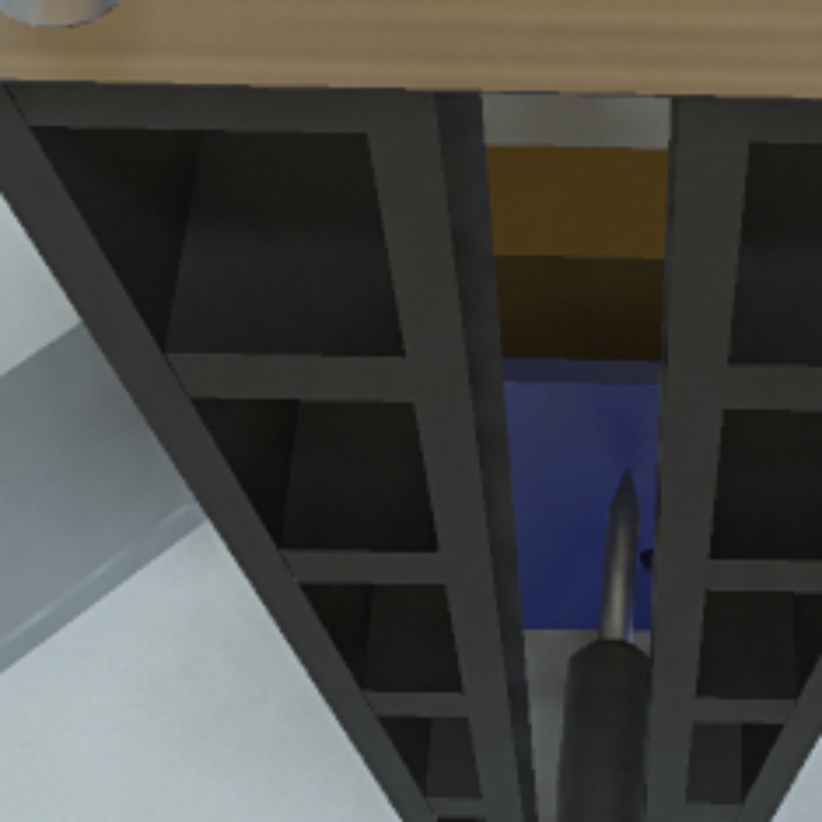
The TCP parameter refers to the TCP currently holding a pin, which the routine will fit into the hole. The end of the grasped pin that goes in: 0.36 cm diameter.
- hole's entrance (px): (655, 561)
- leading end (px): (627, 470)
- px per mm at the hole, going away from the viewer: 5.3

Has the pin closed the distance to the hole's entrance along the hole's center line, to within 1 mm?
yes
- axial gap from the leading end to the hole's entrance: 0 mm
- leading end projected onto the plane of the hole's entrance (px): (627, 468)

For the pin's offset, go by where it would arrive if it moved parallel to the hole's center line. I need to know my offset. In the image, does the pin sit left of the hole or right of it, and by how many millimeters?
Left of it, 3 mm

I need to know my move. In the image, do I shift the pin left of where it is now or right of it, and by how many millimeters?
Right of it, 3 mm

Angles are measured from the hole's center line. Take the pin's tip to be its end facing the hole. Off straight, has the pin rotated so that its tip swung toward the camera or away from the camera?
Toward the camera

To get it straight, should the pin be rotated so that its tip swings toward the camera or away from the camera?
Away from the camera

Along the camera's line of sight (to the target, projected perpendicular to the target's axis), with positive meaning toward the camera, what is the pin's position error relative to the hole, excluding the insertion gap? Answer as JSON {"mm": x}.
{"mm": 16}

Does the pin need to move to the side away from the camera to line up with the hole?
Yes

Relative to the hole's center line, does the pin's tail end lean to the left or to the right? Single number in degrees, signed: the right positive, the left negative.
-2.9

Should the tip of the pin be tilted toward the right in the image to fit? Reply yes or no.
no
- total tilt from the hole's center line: 5.7°
